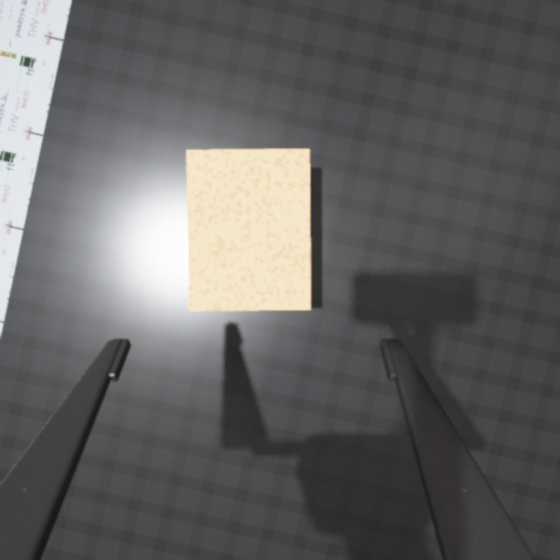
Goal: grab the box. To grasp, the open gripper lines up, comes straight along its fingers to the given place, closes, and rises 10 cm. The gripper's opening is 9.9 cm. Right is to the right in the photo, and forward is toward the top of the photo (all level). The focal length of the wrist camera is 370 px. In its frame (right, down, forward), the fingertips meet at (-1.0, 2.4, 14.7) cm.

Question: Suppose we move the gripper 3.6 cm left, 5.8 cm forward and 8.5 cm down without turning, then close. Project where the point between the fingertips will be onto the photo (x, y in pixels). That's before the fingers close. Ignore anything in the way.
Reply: (206, 223)

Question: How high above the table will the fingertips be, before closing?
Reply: 2.2 cm

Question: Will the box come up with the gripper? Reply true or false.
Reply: false
